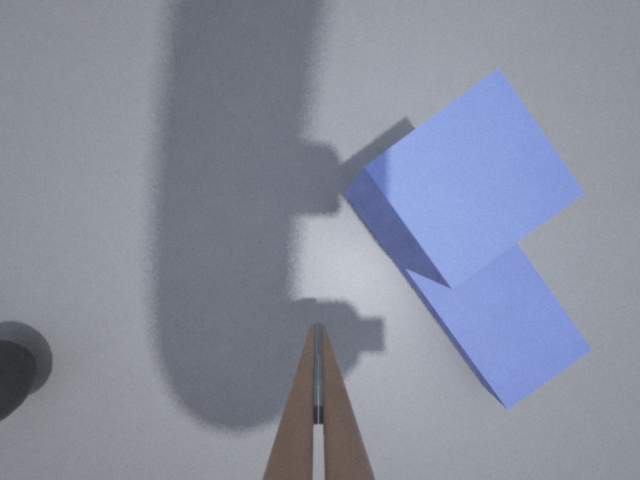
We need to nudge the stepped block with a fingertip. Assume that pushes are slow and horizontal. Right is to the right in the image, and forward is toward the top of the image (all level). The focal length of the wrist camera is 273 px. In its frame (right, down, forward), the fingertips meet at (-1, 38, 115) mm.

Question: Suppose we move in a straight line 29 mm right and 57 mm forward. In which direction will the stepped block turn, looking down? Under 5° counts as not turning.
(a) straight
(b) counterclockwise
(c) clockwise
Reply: c

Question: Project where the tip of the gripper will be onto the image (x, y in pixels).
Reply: (386, 194)
